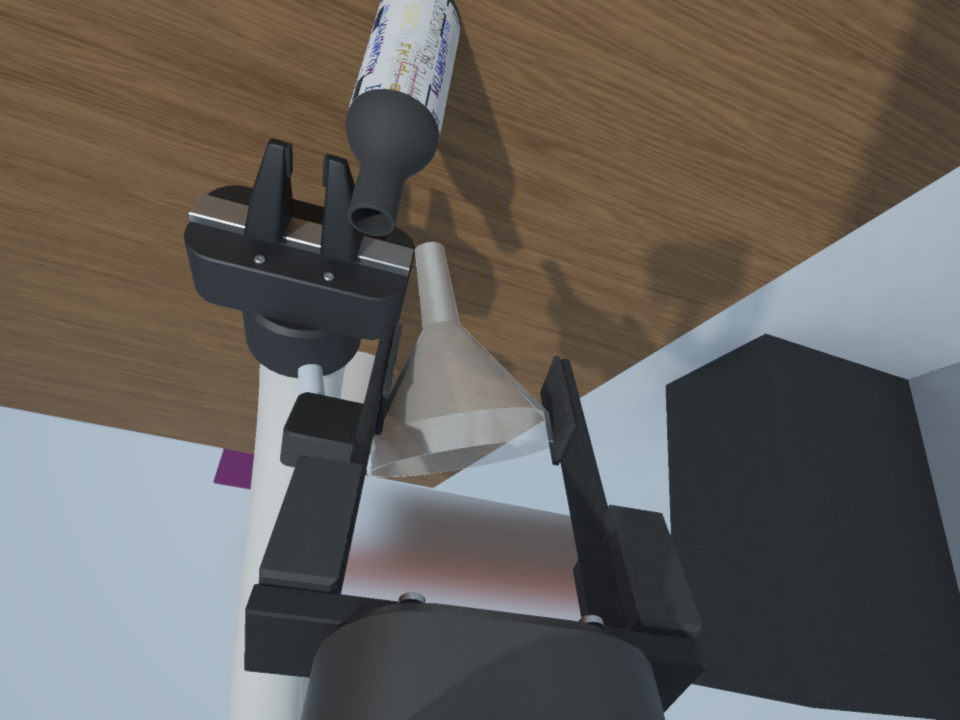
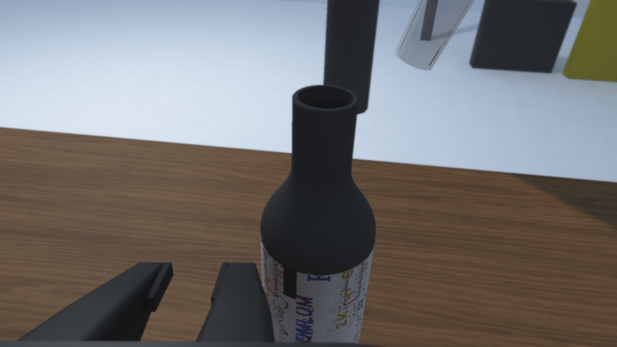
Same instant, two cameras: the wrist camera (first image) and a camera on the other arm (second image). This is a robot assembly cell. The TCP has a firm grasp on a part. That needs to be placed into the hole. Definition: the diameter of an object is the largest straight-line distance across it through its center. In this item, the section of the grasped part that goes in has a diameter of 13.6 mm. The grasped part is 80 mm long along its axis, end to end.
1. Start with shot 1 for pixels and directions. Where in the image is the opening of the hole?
(371, 221)

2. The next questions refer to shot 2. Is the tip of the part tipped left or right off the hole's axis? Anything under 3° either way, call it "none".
Left

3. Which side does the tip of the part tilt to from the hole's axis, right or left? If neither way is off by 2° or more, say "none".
Left

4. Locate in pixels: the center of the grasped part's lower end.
(413, 59)

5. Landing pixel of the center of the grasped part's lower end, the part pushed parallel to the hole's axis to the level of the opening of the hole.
(407, 92)

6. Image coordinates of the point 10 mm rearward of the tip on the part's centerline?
(431, 25)

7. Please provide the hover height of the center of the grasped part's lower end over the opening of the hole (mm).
9.6 mm

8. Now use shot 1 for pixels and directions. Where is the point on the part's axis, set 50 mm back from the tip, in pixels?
(449, 375)

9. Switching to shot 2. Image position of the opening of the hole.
(325, 96)

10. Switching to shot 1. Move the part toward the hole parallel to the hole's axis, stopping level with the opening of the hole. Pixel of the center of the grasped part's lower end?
(433, 229)

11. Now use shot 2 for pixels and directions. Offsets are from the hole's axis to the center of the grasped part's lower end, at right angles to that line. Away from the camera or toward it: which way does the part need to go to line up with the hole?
toward

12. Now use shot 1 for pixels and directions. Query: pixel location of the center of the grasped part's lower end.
(429, 249)

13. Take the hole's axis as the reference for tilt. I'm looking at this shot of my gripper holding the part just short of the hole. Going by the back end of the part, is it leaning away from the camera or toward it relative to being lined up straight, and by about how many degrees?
Away from the camera, 5.1°

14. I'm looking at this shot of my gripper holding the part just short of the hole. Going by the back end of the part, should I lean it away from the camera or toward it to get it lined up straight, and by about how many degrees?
Toward the camera, 5.1°
